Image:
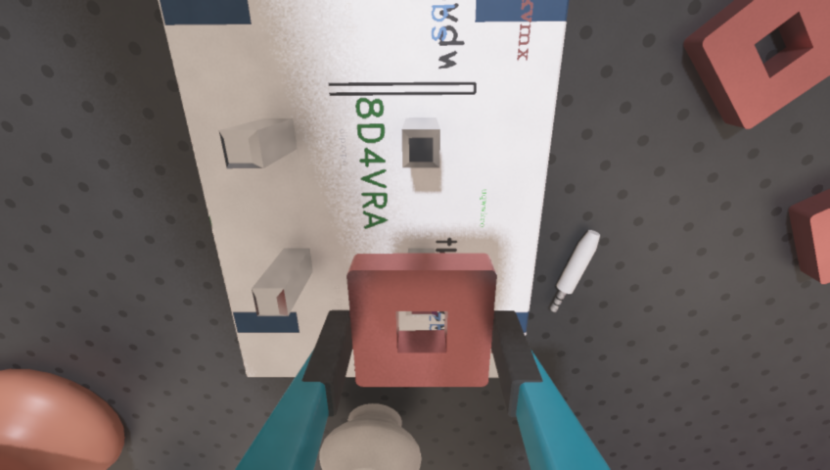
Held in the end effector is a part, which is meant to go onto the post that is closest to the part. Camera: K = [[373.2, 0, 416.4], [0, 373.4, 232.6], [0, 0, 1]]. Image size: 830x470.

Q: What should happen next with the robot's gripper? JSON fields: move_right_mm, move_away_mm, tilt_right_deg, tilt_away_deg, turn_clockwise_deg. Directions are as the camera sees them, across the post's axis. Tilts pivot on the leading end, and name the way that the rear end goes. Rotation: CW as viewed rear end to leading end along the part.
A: {"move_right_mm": -0.1, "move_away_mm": -0.8, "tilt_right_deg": 0, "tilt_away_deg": 0, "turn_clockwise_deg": 0}
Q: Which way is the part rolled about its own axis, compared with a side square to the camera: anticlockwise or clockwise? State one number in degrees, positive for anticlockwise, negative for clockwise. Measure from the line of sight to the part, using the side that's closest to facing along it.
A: -0.1
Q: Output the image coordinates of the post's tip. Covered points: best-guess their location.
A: [421, 305]
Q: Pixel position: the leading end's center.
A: [421, 311]
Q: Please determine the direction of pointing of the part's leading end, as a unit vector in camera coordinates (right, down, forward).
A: [0.01, -0.38, 0.92]
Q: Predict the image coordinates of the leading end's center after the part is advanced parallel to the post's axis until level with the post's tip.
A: [421, 307]
